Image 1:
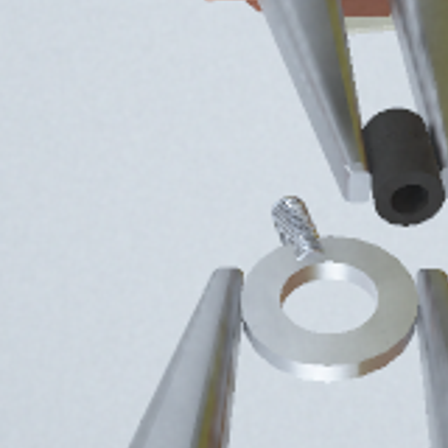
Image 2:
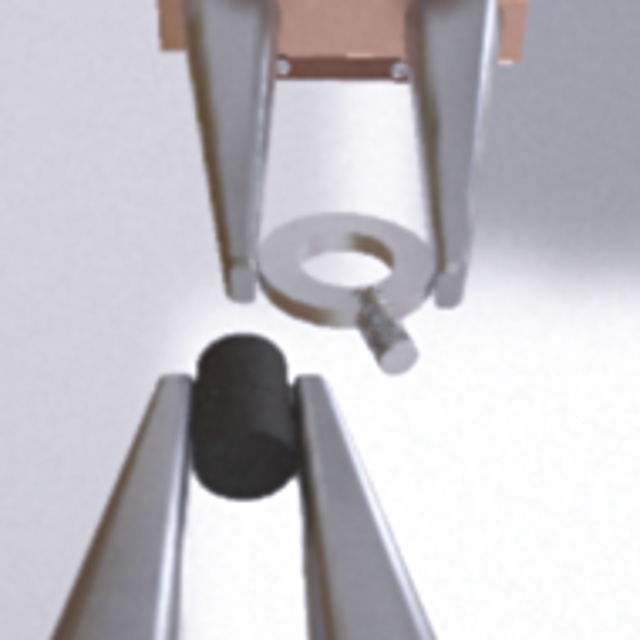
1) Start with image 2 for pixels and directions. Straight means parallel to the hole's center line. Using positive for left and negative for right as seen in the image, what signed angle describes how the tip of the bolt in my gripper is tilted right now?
-13°
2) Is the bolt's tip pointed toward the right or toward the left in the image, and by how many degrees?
Toward the right, 13°
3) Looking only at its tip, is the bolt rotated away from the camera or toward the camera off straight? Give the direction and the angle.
Away from the camera, 2°
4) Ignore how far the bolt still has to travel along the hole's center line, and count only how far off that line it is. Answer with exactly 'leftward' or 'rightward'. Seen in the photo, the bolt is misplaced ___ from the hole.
rightward
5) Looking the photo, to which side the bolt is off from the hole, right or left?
Right
